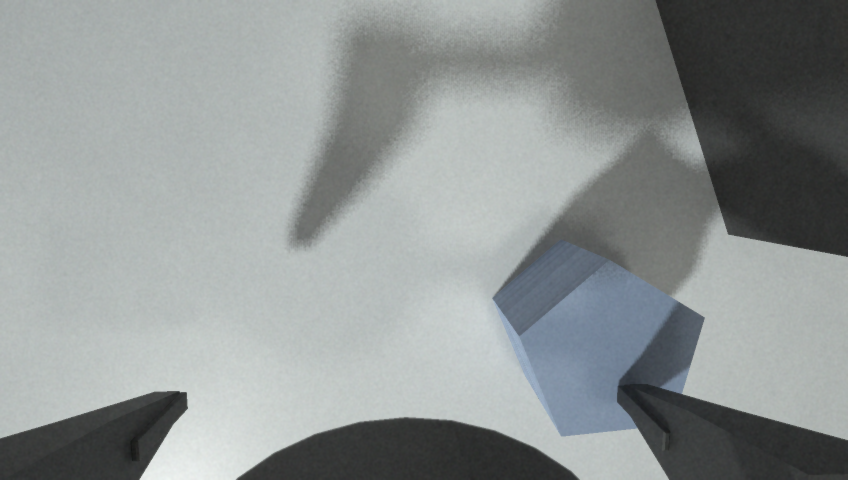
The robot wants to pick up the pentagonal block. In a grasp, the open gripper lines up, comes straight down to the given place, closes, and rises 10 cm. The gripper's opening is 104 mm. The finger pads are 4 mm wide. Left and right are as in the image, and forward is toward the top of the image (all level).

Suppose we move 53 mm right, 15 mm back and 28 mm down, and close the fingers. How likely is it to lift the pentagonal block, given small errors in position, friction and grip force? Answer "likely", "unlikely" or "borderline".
borderline

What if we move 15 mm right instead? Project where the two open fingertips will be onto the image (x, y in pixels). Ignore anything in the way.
(250, 399) and (675, 392)

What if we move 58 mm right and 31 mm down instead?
(424, 351) and (756, 346)

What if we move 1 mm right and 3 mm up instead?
(185, 406) and (625, 399)
